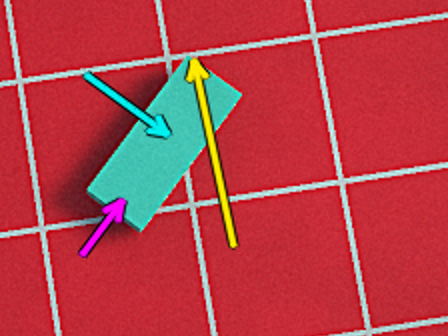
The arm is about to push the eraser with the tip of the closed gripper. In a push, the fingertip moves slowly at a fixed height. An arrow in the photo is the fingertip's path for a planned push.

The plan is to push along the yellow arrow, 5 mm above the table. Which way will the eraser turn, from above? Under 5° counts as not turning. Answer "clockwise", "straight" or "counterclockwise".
counterclockwise
